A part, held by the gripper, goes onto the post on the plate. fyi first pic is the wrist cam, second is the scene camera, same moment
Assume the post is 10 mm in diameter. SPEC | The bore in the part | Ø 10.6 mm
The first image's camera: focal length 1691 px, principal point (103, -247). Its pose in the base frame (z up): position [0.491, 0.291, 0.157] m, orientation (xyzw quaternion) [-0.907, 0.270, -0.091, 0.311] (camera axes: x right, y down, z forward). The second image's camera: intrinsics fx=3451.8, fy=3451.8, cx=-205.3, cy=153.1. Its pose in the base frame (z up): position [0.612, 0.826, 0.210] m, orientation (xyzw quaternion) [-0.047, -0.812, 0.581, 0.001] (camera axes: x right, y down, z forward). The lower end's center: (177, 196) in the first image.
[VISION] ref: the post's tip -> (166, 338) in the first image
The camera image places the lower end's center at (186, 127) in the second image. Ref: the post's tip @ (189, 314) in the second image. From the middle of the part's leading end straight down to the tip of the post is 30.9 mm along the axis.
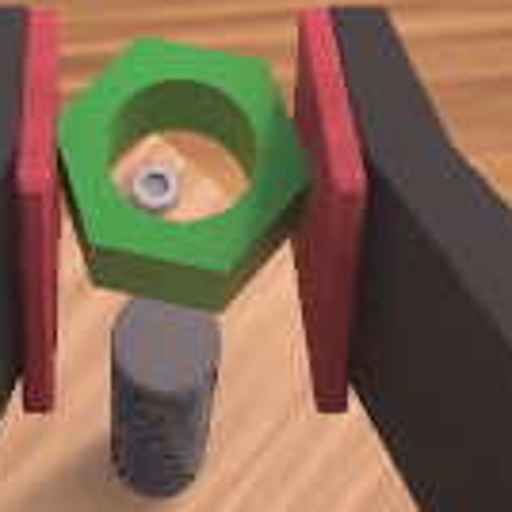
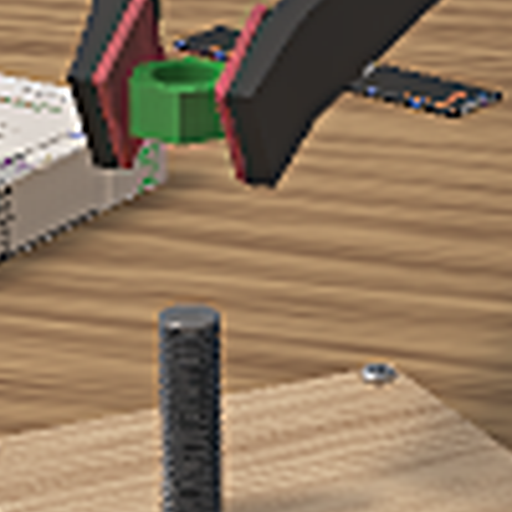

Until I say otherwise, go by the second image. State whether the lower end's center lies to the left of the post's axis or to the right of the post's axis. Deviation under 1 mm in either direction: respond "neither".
neither
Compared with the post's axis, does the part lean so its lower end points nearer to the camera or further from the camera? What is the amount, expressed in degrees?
0°
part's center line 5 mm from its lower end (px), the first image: (179, 168)
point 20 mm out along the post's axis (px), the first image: (173, 252)
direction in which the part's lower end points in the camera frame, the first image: [0.01, 0.61, 0.79]
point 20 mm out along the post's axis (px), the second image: (187, 194)
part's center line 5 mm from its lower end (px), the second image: (185, 96)
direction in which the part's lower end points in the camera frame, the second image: [0.05, 0.95, 0.32]
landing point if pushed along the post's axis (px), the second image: (189, 314)
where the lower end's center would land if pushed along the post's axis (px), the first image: (166, 338)
